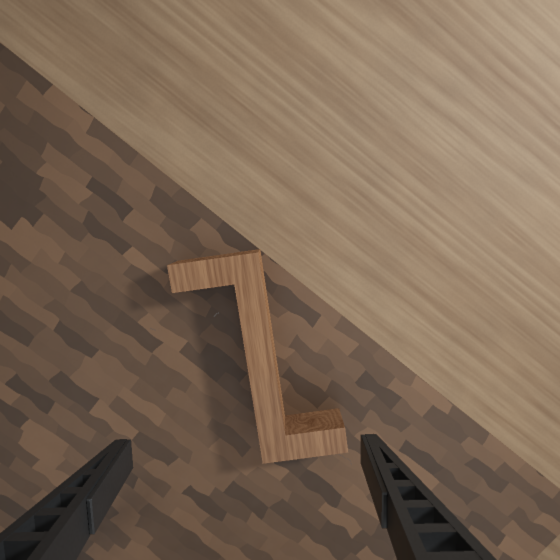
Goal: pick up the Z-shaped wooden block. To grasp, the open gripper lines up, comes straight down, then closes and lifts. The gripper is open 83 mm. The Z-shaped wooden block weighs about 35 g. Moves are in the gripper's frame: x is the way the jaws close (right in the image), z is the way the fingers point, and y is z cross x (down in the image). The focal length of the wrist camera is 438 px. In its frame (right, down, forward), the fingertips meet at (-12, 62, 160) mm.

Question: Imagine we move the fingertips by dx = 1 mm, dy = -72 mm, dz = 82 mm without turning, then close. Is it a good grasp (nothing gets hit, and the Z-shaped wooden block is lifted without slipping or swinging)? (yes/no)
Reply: no

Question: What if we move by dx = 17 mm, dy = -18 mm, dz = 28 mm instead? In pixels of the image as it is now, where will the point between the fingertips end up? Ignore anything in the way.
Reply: (291, 374)

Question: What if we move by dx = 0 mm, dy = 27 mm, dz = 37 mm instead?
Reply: (254, 463)

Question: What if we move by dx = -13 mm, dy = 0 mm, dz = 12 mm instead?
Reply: (215, 435)

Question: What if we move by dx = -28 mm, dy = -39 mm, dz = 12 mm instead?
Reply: (172, 340)

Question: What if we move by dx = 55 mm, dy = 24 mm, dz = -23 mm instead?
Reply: (416, 554)

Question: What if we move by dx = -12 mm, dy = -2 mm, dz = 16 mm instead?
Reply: (220, 426)

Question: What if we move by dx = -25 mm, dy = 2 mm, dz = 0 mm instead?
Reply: (178, 458)
